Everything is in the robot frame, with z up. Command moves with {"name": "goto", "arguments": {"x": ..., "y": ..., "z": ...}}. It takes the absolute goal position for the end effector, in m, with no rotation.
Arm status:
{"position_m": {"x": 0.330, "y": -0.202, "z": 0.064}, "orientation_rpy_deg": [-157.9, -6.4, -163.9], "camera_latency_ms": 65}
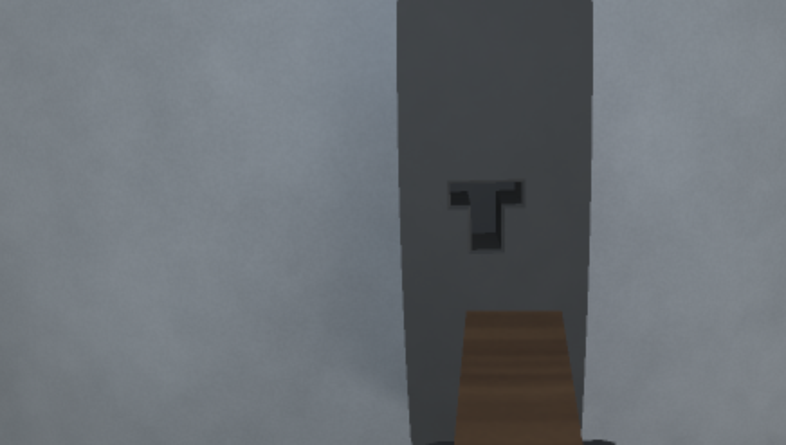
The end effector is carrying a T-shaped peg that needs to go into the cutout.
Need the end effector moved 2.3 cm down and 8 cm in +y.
{"name": "goto", "arguments": {"x": 0.330, "y": -0.122, "z": 0.041}}
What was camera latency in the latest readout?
65 ms
